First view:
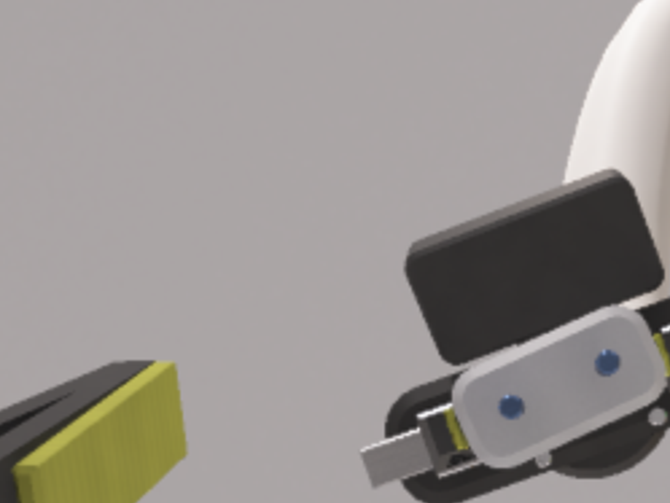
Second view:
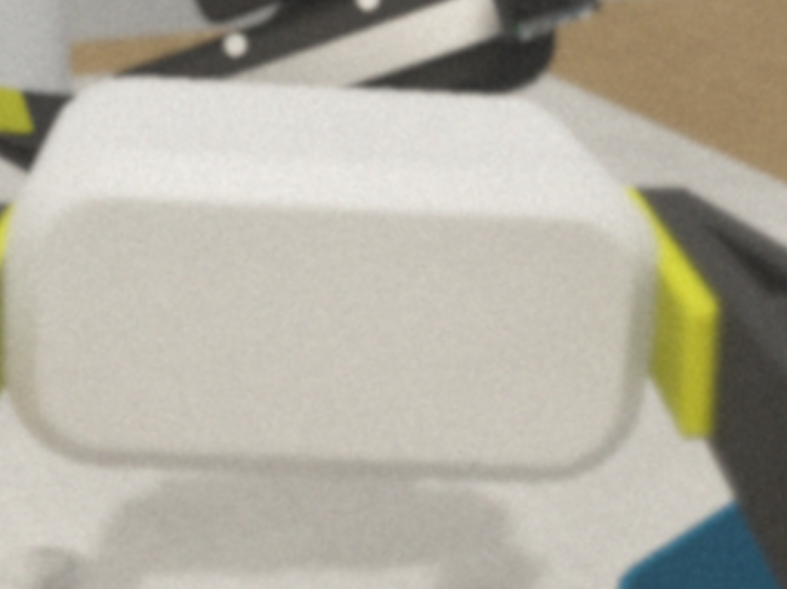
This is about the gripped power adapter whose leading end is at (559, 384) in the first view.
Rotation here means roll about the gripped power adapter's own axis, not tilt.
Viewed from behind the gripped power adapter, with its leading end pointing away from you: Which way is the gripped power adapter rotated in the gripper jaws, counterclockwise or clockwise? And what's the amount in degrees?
Clockwise, 5°
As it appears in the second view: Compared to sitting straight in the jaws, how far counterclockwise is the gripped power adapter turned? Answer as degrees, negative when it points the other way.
-5
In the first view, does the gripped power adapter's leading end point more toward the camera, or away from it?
Toward
